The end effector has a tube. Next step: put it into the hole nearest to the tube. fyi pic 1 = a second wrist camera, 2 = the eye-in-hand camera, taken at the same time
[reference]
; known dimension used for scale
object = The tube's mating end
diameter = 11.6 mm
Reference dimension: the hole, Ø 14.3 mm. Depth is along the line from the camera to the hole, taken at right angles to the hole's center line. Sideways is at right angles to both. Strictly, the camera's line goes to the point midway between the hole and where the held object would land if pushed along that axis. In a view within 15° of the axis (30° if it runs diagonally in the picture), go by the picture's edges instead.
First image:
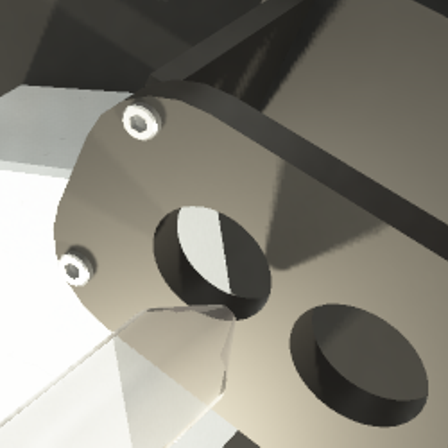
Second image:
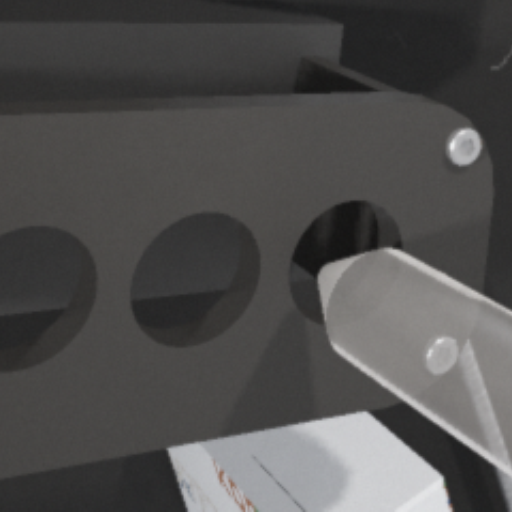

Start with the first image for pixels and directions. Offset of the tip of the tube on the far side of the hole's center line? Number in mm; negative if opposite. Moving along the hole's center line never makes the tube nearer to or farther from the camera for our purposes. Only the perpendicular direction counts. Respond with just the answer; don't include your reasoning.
-0.5
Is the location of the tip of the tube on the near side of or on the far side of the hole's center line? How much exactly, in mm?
0.5 mm to the near side
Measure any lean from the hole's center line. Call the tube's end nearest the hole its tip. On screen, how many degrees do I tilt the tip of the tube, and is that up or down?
1.6°, up
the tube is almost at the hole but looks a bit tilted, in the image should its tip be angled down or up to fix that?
its tip should be angled up.
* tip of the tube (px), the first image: [223, 316]
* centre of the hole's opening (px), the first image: [210, 263]
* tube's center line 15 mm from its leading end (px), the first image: [151, 378]
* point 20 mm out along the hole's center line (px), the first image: [121, 341]
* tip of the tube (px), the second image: [329, 276]
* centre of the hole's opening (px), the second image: [347, 262]
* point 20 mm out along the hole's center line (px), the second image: [432, 321]
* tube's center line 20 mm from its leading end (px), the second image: [424, 335]
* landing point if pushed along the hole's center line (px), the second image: [308, 260]
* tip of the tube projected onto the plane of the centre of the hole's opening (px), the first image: [246, 294]
